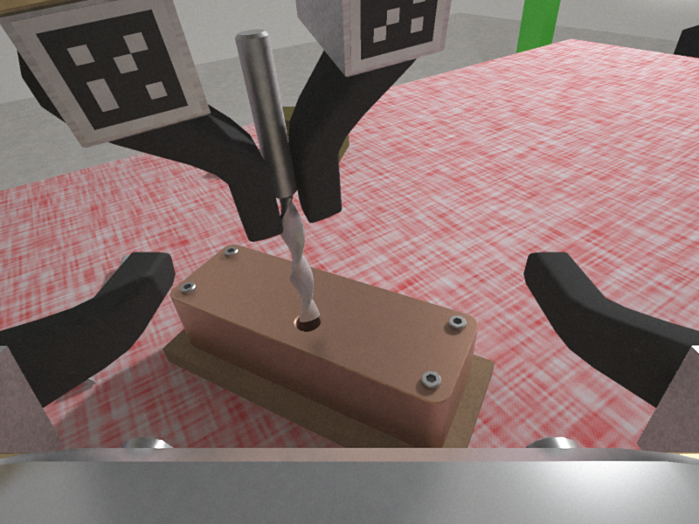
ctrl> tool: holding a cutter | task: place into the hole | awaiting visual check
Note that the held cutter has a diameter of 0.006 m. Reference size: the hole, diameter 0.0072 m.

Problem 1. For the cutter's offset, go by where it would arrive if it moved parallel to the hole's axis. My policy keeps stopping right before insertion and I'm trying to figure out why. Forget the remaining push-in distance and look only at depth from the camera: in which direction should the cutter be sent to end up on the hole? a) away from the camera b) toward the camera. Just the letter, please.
a
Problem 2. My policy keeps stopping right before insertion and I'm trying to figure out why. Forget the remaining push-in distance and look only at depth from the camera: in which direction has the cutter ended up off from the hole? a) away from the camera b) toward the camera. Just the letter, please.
b
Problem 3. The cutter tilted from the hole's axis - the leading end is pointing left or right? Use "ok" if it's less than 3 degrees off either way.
ok
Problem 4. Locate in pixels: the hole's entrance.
x=307, y=321
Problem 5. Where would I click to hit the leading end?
x=309, y=317
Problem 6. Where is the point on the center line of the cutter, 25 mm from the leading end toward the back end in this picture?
x=294, y=243
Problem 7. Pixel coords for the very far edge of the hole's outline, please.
x=306, y=313
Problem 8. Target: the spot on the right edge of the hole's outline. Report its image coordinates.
x=320, y=319
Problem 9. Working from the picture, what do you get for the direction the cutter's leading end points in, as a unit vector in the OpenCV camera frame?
[0.09, 0.78, 0.62]
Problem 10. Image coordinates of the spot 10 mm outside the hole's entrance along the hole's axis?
x=303, y=296
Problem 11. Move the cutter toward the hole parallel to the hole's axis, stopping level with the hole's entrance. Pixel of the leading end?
x=312, y=331
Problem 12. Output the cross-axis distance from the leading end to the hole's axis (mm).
4
